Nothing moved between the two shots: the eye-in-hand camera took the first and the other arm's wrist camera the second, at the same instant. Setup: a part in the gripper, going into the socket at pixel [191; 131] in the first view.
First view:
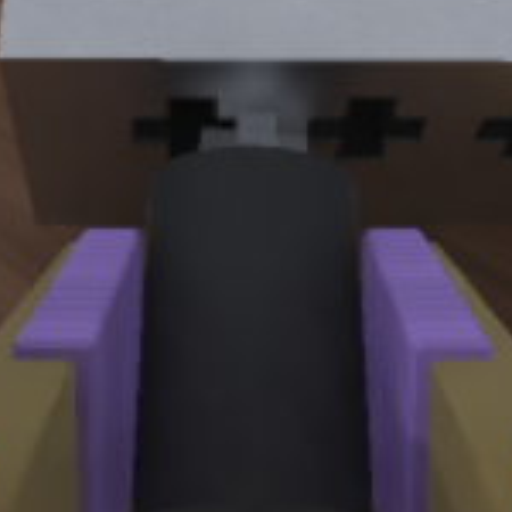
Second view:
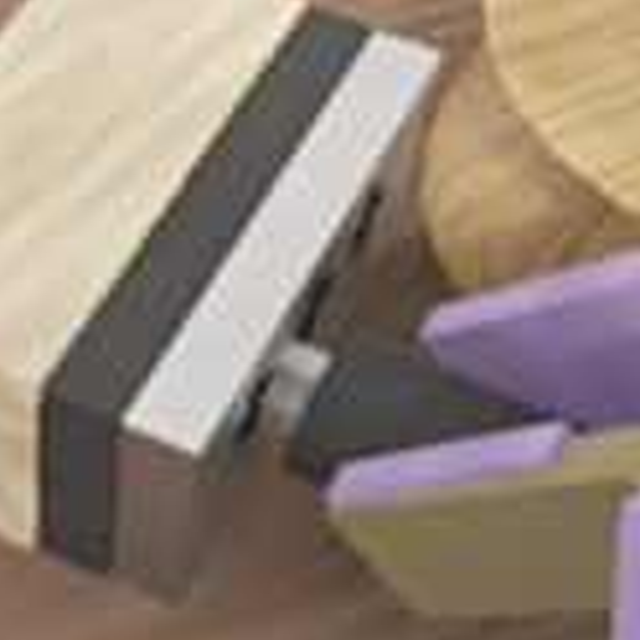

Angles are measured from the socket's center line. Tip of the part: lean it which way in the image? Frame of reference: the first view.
Left

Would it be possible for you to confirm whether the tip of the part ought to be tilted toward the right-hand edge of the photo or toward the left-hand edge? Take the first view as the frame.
It ought to be tilted toward the left-hand edge.

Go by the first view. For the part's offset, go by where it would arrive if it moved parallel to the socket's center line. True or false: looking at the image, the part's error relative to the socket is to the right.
True

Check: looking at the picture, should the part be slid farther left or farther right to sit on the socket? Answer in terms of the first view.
Farther left

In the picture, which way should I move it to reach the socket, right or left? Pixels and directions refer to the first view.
left

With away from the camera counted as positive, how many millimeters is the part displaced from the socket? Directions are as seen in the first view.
1.7 mm

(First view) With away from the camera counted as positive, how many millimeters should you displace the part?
-1.7 mm

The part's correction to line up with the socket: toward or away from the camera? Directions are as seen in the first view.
Toward

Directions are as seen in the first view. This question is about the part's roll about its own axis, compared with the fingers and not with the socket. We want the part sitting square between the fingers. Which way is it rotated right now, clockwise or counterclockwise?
Right now it's rotated clockwise, by 5°.

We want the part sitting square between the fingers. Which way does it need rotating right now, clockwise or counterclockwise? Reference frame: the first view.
It needs rotating counterclockwise, by 5°.

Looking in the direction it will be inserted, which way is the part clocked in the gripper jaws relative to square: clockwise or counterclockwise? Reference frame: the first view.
Clockwise
